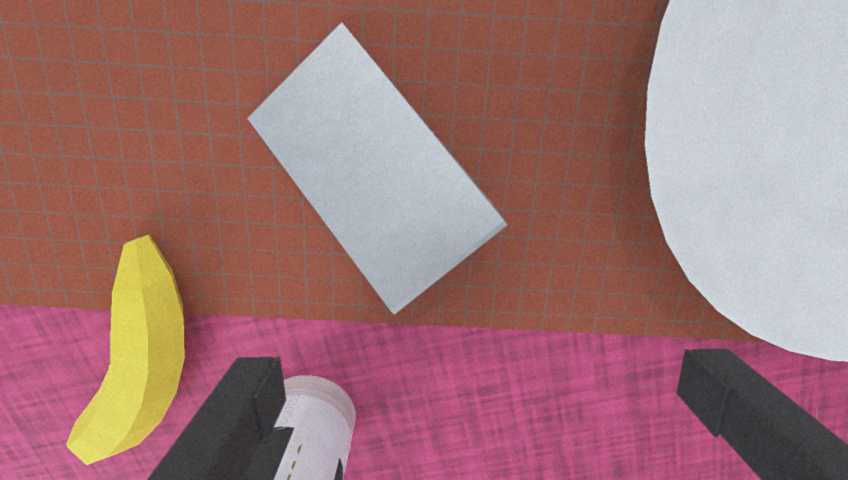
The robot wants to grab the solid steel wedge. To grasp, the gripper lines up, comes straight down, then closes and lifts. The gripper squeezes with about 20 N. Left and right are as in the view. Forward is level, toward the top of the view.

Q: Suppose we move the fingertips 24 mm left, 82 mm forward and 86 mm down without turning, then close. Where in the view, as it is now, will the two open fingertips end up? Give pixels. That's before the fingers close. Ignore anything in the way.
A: (270, 55) and (525, 49)

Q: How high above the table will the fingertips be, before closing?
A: 5 mm

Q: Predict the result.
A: It slips out of the fingers as they lift.
